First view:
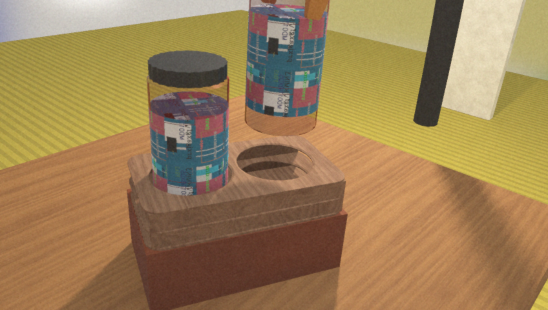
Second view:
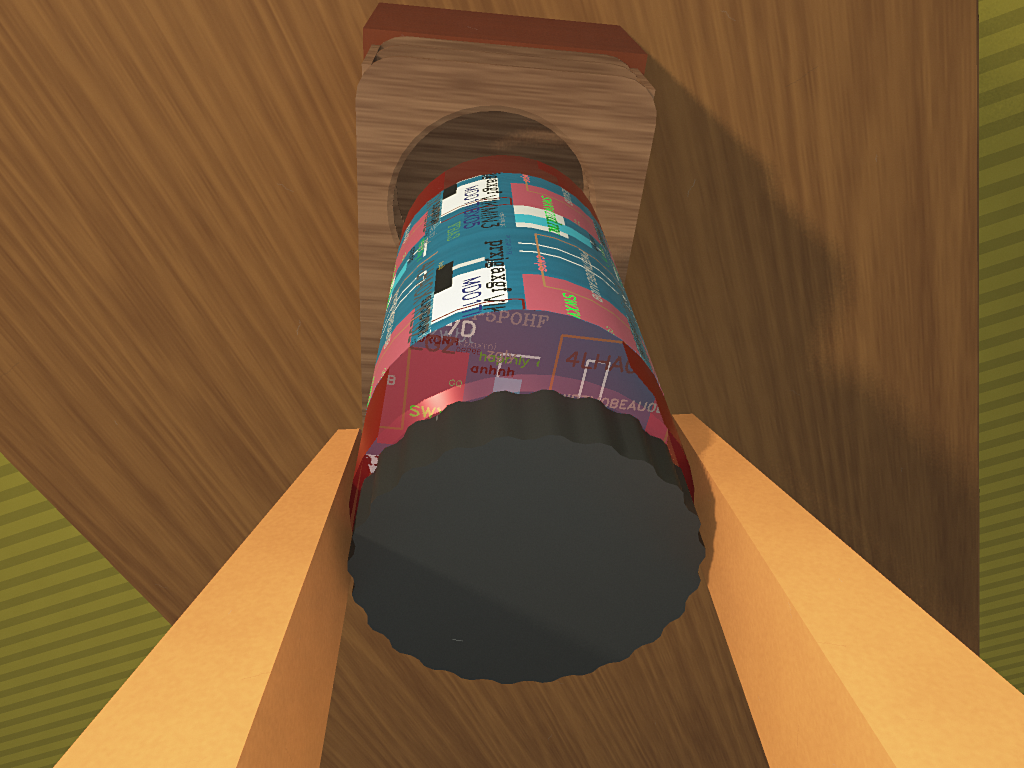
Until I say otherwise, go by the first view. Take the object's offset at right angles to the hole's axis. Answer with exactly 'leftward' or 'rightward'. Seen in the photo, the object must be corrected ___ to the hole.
leftward
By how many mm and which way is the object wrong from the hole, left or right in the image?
2.6 mm right
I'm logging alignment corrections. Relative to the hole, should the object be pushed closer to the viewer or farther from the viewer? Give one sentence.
It should be pushed farther from the viewer.
